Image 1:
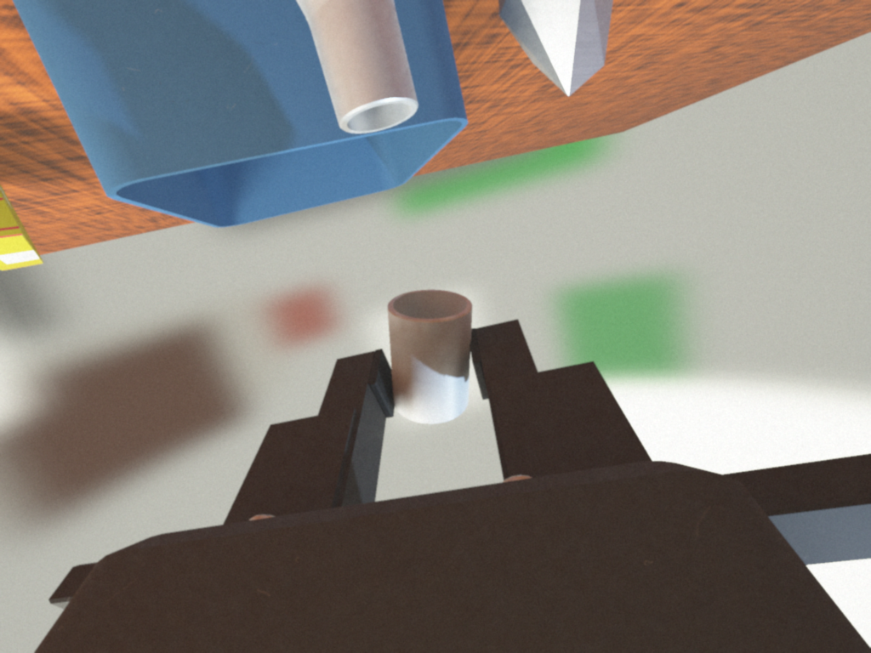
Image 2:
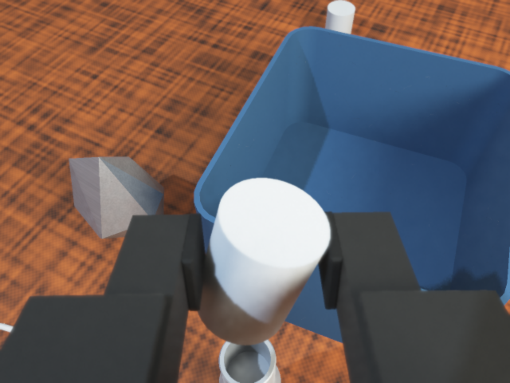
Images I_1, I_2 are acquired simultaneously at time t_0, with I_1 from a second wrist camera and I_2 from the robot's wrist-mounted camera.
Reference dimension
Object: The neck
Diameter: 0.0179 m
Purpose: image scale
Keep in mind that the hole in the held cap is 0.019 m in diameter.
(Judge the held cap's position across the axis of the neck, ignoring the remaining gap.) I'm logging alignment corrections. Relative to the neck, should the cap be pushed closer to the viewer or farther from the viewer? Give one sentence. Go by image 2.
It should be pushed closer to the viewer.
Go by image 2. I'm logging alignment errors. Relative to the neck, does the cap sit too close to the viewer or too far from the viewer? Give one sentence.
It sits too far from the viewer.
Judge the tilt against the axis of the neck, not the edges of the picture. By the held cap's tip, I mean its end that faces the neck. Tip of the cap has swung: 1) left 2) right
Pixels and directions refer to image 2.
1
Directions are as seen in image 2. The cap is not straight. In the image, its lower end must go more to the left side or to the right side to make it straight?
right
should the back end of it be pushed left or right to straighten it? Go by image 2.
left
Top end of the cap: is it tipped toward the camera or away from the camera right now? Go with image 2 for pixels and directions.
away
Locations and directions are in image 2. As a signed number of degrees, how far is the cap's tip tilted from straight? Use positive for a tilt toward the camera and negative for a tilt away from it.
+7°
